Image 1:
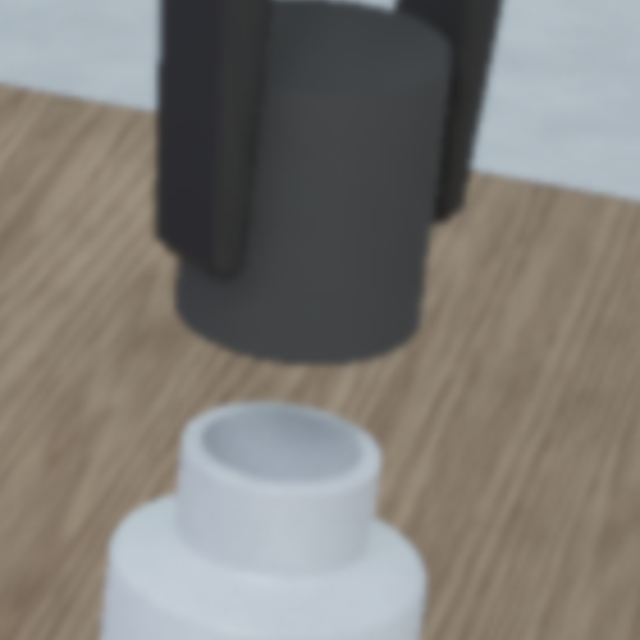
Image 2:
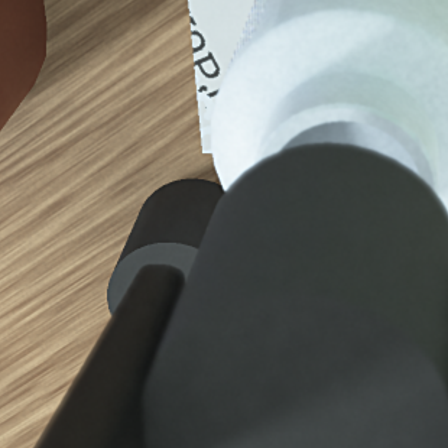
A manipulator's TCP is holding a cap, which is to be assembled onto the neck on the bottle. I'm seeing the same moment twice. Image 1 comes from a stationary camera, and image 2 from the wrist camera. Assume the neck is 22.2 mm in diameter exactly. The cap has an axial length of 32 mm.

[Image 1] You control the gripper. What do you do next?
It's lined up and straight, so guide it straight on.
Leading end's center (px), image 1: (296, 311)
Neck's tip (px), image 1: (281, 445)
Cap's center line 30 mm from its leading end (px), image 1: (321, 57)
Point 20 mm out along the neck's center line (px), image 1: (301, 282)
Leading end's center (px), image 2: (333, 258)
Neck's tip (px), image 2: (344, 192)
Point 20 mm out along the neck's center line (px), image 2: (332, 274)
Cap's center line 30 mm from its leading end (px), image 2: (299, 421)
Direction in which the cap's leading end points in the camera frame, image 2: [0.04, -0.37, 0.93]
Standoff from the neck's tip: 0.0165 m
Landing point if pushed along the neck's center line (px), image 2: (343, 192)
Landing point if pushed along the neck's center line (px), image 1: (280, 445)
